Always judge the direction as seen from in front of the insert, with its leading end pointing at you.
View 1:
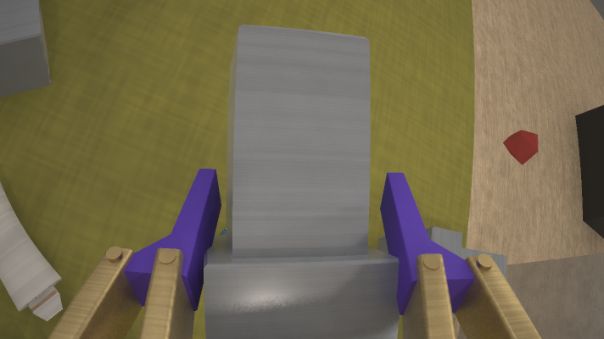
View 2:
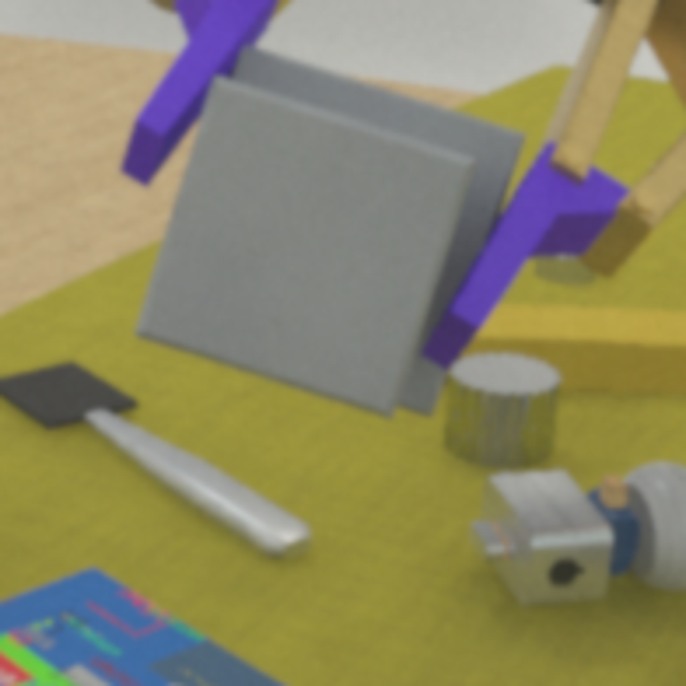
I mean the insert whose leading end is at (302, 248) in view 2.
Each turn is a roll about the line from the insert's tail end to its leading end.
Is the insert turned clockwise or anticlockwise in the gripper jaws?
Anticlockwise
